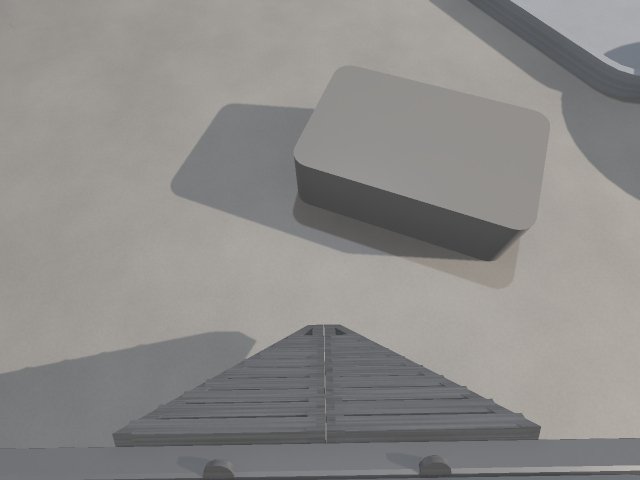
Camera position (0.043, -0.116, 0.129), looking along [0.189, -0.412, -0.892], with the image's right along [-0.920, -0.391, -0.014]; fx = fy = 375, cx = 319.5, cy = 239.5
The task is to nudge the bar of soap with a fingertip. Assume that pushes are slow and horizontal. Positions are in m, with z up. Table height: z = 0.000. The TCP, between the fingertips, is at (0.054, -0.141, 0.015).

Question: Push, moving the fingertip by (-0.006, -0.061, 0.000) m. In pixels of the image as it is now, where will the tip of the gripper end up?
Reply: (402, 184)

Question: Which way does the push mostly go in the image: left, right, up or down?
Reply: up

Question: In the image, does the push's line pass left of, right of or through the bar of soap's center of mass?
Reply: Through it

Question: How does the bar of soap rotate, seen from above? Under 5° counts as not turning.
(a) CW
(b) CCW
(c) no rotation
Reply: c

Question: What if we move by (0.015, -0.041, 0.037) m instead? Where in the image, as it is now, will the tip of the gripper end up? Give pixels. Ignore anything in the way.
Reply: (329, 135)

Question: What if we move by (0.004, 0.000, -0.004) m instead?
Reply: (311, 328)

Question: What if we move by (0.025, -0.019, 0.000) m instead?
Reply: (275, 250)
